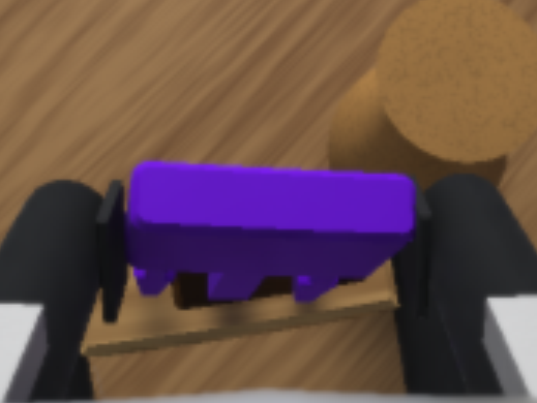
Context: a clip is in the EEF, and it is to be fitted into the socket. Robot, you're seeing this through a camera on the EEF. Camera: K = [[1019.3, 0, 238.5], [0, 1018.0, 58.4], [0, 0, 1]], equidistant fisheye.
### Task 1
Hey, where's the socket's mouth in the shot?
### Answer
[270, 274]
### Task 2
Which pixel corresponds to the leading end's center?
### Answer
[227, 282]
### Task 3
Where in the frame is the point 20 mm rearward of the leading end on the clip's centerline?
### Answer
[246, 252]
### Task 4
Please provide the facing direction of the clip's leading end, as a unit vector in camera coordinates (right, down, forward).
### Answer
[-0.14, 0.42, 0.90]
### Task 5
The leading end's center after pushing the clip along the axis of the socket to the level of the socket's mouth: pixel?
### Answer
[227, 283]
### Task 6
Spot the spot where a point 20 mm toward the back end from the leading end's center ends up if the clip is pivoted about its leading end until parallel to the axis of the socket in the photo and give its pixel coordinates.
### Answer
[224, 271]
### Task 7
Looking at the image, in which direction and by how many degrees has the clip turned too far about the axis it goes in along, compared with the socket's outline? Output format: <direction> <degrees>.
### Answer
clockwise 10
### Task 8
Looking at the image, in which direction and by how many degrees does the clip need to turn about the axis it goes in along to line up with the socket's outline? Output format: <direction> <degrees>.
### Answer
counterclockwise 10
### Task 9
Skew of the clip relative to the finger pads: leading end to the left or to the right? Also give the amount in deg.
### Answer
10° left
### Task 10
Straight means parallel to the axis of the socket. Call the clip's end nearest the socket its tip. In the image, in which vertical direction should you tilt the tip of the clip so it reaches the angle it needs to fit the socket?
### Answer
Up
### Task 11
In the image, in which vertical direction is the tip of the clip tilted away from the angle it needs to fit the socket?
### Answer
Down
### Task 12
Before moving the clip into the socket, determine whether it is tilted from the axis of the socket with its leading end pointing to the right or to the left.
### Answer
left
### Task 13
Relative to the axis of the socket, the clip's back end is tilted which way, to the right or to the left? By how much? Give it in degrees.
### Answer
9° right
